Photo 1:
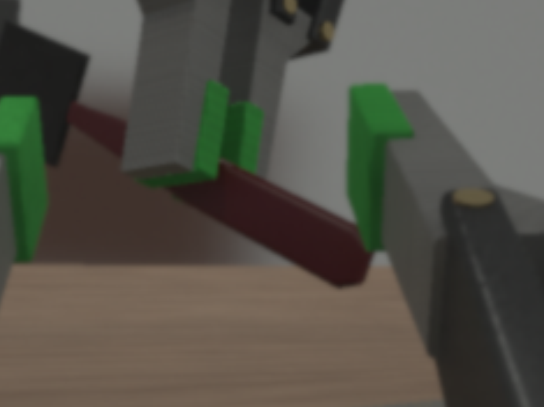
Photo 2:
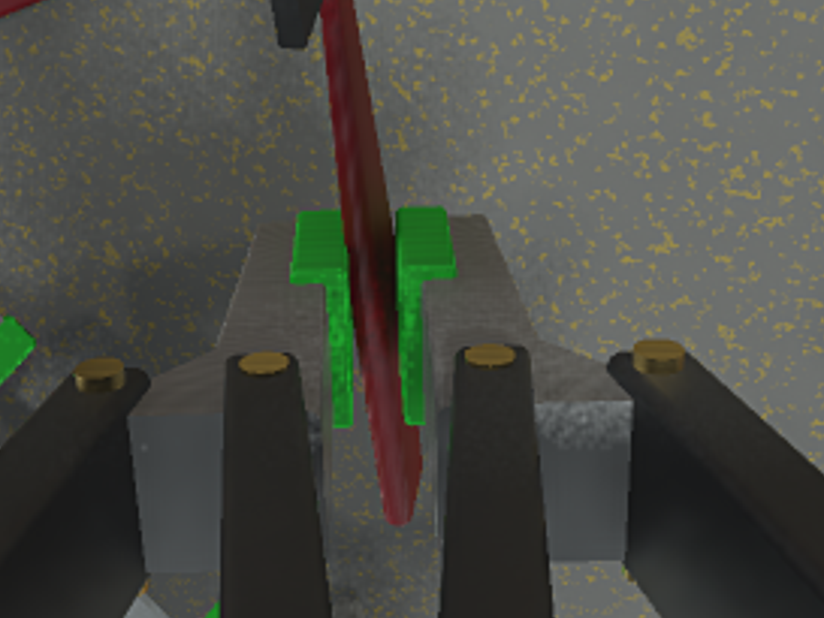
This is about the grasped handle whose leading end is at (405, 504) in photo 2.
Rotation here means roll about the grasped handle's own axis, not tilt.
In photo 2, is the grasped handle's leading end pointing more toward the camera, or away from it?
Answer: away

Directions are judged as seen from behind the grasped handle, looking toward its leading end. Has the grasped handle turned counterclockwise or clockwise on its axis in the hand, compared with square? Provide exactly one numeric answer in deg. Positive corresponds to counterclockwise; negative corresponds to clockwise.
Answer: -13

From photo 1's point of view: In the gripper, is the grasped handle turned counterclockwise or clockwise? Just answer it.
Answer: counterclockwise

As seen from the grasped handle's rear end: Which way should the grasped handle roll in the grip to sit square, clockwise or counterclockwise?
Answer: counterclockwise
